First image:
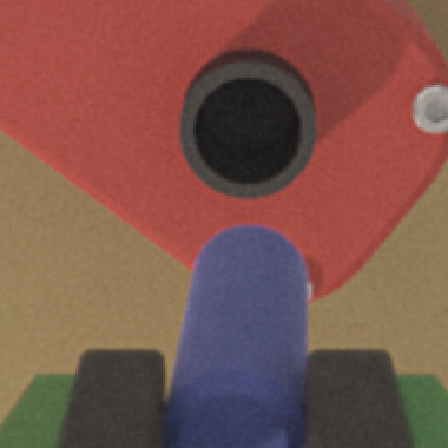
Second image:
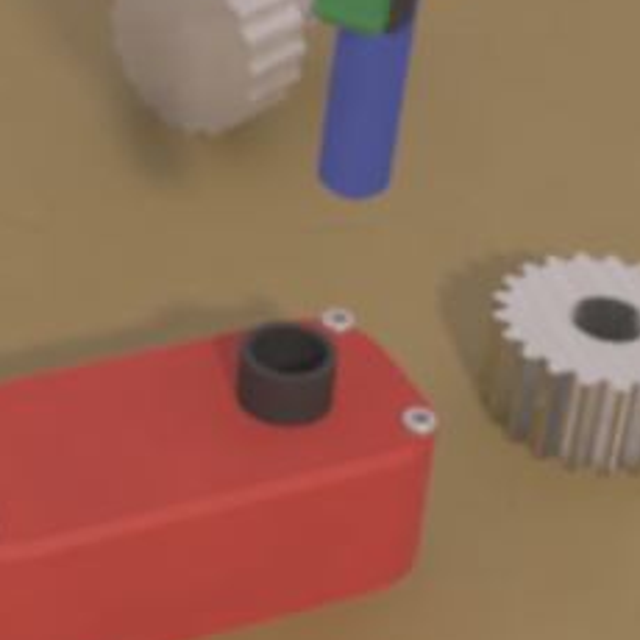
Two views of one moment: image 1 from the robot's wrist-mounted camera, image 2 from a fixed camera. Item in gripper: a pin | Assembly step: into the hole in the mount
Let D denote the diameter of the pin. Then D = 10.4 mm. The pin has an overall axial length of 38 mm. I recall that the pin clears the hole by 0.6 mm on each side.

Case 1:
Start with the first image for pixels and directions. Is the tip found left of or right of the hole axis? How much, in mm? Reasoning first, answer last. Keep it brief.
Tip at (250, 275), hole at (247, 131)
Gap along the axis ≈ 31.6 mm
Pushed straight in, it lands at (253, 192)
Its miss has a component of 5.4 px right
Scale that way ≈ 9.36 px/mm
Offset = 5.4 / 9.36 = 0.6 mm
Answer: 0.6 mm right
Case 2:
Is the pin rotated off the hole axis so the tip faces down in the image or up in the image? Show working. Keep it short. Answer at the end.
Tip at (250, 275)
30 mm back along its center line: (237, 399)
If it were straight, that would be at (247, 388)
The difference has a component of 11.2 px down in the image
At about 12.46 px/mm, that's 11.2 / 12.46 = 0.9 mm
Its back end leans asin(0.9 / 30) = 2° that way, so its tip points up in the image
Answer: up
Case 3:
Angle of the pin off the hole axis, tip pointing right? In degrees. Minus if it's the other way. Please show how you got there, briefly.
Tip at (250, 275)
30 mm back along its center line: (237, 399)
If it were straight, that would be at (247, 388)
The difference has a component of 9.4 px left
At about 13.28 px/mm, that's 9.4 / 13.28 = 0.7 mm
Its back end leans asin(0.7 / 30) = 1° that way, so its tip points right
Answer: 1
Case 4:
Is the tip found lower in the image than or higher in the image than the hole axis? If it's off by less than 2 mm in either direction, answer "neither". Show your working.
Tip at (250, 275), hole at (247, 131)
Gap along the axis ≈ 31.6 mm
Pushed straight in, it lands at (253, 192)
Its miss has a component of 60.4 px down in the image
Scale that way ≈ 9.21 px/mm
Offset = 60.4 / 9.21 = 6.6 mm
Answer: lower
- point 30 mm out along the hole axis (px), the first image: (244, 200)
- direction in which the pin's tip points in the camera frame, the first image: [0.04, -0.38, 0.93]
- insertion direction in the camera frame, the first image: [0.02, -0.35, 0.94]
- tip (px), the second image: (352, 183)
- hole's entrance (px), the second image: (289, 350)
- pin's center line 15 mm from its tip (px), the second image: (365, 93)
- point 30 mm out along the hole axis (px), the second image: (307, 180)
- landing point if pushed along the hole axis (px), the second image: (330, 363)
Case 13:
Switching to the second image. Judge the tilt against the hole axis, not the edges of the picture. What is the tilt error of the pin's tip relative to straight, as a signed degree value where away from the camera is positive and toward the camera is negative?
+2°
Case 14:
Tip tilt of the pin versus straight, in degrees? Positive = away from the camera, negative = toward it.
+2°
